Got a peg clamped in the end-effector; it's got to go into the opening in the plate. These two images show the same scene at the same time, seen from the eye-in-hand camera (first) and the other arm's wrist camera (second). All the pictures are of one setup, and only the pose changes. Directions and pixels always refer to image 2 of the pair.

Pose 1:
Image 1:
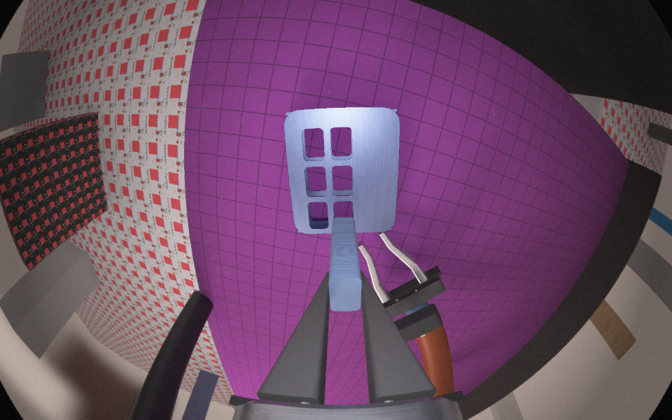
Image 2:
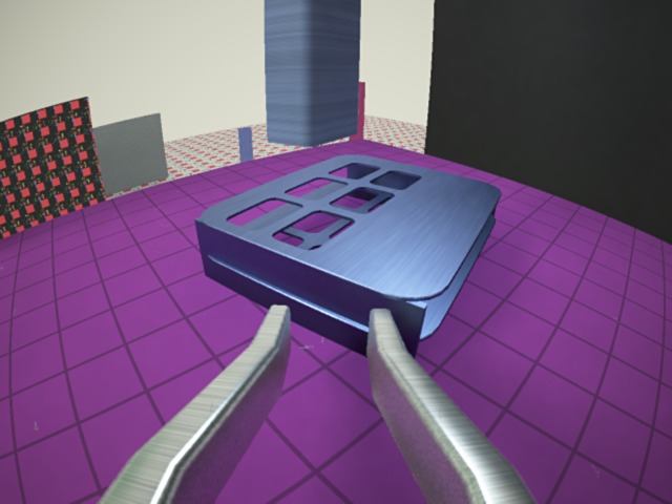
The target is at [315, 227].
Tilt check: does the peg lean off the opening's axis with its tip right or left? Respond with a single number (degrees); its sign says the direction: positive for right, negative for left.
0
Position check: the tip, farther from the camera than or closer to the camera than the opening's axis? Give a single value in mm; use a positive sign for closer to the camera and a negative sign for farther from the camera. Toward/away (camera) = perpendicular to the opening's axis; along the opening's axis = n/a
0.0
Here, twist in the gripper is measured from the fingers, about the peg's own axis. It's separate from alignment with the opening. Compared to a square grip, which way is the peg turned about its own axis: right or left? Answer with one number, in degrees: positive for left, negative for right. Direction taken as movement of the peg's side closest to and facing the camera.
0
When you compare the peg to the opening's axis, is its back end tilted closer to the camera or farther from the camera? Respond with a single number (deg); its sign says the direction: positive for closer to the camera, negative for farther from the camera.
0
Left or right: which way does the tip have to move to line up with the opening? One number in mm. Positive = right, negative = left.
0.0
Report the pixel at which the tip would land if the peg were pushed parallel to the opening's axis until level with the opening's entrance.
[315, 227]
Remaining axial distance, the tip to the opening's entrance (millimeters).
44.1 mm

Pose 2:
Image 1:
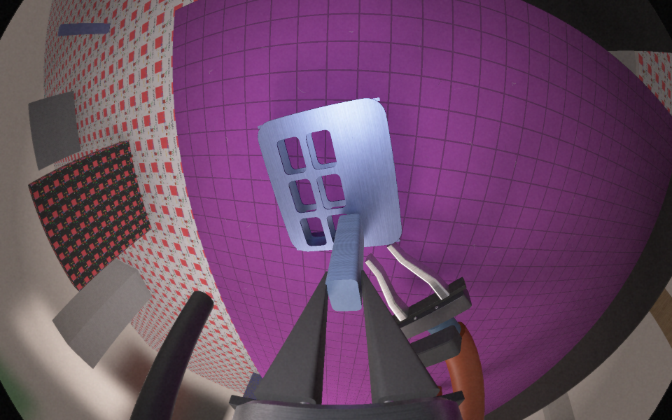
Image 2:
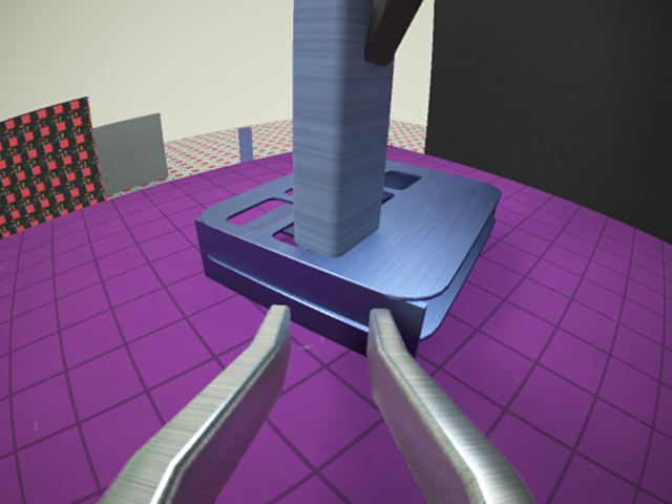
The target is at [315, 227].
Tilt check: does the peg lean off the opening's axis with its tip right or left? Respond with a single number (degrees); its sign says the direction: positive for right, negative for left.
-1
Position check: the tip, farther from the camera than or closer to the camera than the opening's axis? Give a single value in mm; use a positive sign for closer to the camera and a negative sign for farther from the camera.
7.8
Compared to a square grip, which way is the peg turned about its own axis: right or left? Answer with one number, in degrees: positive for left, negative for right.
-8
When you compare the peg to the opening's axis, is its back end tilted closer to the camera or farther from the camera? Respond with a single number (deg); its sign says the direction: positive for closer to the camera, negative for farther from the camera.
3
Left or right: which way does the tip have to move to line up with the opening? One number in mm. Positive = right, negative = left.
-10.9
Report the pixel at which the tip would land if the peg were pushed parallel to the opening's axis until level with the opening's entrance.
[338, 235]
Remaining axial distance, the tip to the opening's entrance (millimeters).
1.5 mm

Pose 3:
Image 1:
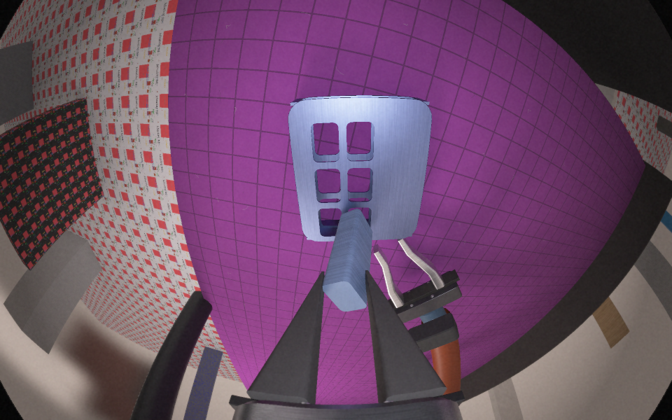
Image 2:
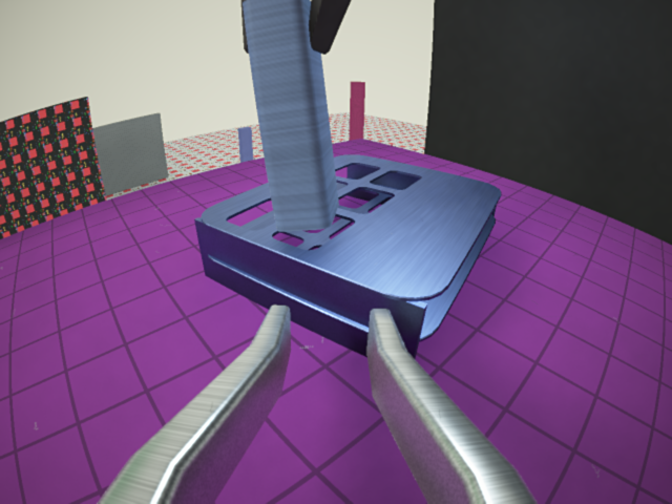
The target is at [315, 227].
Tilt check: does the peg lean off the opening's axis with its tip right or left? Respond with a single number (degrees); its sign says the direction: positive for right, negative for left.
7
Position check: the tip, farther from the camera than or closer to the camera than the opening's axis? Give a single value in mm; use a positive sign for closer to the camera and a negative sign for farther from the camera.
-2.5
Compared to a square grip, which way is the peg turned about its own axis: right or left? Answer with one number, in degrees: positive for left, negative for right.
-27
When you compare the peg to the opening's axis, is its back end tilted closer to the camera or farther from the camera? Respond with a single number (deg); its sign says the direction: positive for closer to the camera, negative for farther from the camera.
-6
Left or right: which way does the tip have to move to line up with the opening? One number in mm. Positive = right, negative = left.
2.4
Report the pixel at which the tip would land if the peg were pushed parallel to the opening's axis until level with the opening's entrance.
[310, 225]
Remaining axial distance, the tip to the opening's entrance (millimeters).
5.5 mm

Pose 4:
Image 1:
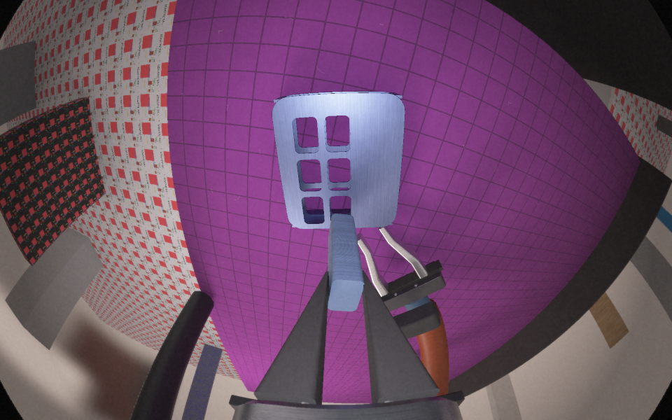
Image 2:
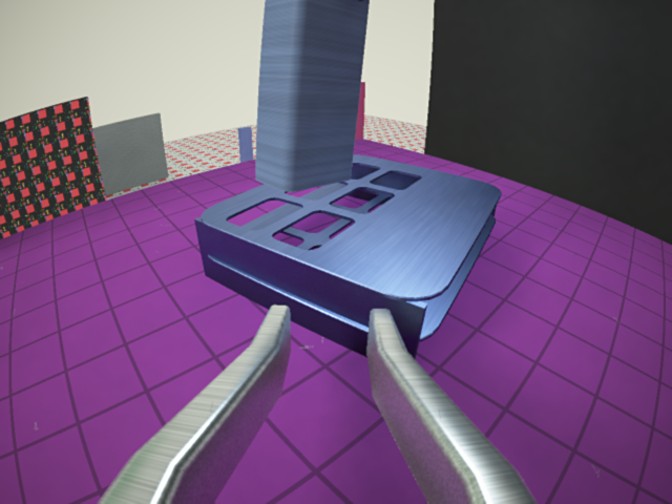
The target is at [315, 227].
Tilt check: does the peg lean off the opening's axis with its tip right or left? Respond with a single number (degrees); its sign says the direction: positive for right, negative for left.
-5
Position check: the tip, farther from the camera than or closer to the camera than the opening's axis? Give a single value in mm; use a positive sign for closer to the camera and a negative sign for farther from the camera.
6.1
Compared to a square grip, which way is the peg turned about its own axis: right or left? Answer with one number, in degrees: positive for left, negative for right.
10
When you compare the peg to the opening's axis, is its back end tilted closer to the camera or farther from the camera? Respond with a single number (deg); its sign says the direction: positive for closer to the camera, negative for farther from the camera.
-2
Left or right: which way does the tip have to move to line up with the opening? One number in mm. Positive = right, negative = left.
4.5
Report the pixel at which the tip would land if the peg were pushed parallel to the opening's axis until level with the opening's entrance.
[305, 233]
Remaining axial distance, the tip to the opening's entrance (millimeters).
27.1 mm

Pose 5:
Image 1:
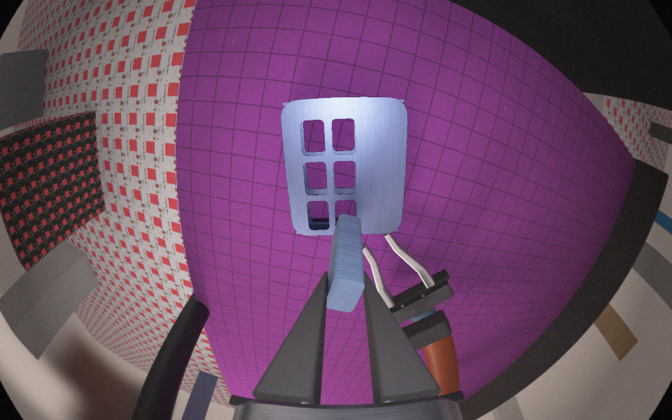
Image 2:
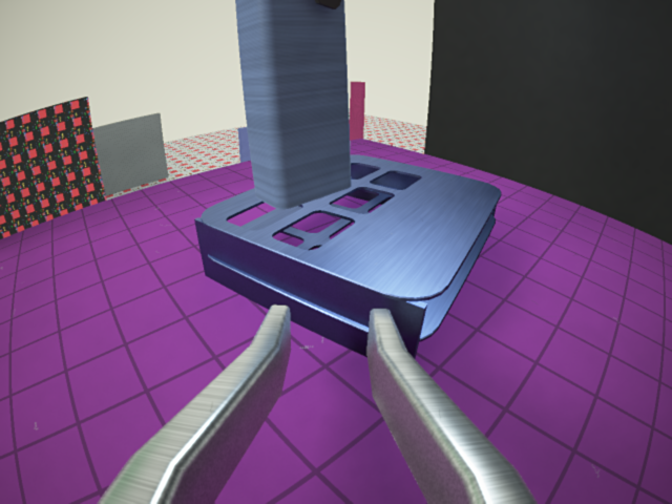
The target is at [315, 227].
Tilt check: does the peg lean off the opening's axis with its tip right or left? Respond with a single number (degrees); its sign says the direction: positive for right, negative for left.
3
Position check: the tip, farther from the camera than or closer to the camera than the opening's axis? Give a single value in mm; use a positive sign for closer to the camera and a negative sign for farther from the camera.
6.1
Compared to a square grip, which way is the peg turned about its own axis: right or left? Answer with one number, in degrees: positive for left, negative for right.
17
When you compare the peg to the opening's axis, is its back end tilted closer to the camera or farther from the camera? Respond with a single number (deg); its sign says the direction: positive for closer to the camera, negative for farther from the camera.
1
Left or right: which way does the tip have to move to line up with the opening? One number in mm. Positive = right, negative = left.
4.8
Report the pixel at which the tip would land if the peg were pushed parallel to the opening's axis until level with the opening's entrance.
[305, 234]
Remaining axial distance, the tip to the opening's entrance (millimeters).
21.5 mm
